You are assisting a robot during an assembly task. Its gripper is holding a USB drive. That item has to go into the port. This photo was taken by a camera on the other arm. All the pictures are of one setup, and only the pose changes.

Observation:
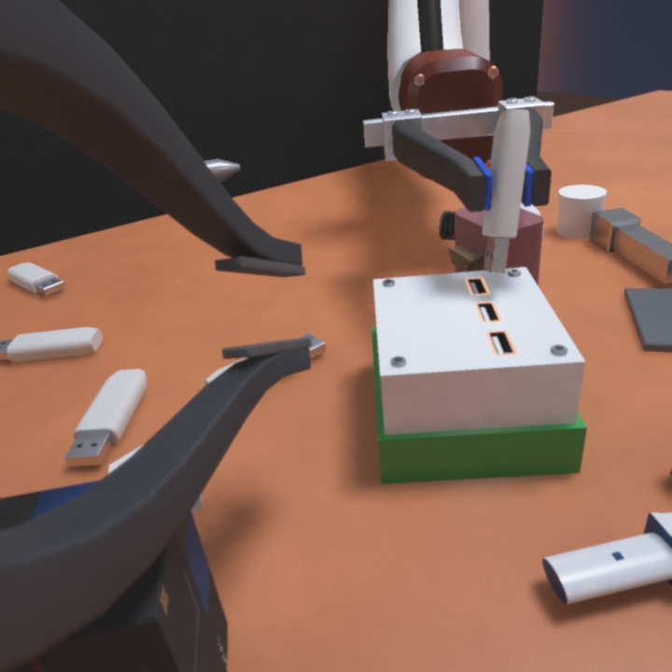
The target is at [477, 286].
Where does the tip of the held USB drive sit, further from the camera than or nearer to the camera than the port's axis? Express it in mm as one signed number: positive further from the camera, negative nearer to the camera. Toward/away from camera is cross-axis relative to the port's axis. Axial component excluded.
-3.8

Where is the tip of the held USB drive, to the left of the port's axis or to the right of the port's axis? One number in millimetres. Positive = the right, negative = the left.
5.6

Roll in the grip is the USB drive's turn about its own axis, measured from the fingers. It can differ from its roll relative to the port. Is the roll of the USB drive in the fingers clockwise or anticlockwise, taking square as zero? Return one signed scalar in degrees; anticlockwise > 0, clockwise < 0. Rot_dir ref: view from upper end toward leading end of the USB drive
1

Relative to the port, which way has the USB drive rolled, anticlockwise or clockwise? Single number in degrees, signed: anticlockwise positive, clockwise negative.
0
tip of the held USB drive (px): [494, 271]

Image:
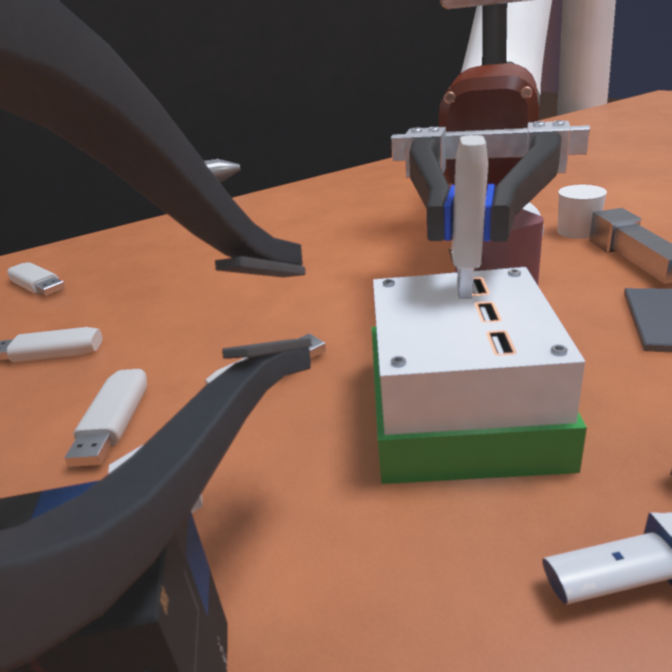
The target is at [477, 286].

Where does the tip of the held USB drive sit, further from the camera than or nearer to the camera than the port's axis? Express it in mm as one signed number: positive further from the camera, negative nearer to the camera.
-4.4

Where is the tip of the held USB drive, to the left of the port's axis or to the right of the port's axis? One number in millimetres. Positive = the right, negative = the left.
-4.4

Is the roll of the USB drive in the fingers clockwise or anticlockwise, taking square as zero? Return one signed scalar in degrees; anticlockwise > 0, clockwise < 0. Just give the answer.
9

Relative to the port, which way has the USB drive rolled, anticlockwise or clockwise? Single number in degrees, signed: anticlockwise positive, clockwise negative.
-5
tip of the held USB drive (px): [464, 291]

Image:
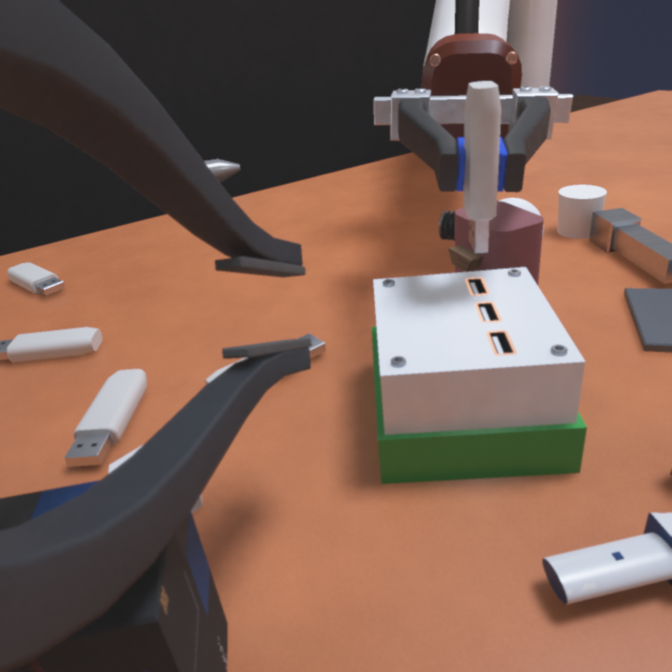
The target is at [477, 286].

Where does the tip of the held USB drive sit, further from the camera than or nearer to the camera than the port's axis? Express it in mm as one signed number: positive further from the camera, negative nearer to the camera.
0.0

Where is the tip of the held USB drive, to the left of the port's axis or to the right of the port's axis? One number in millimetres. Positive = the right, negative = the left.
0.0

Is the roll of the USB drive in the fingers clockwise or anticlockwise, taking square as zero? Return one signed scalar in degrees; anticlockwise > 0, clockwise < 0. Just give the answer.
8

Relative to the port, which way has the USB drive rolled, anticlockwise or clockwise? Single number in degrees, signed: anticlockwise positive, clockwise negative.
0
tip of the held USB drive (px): [478, 246]

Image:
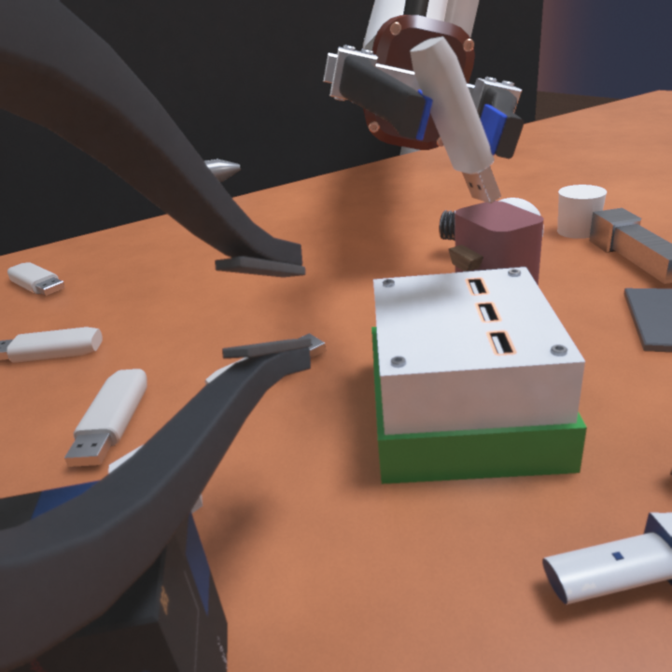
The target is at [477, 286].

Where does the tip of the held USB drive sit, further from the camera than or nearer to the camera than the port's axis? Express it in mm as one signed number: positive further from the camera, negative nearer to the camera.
3.0

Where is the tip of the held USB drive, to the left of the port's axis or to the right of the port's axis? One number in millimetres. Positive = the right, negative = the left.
2.3

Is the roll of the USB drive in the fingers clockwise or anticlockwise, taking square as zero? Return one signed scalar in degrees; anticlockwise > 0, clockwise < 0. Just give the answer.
22

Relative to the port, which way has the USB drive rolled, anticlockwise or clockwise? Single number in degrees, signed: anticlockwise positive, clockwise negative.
21
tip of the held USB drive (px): [486, 197]
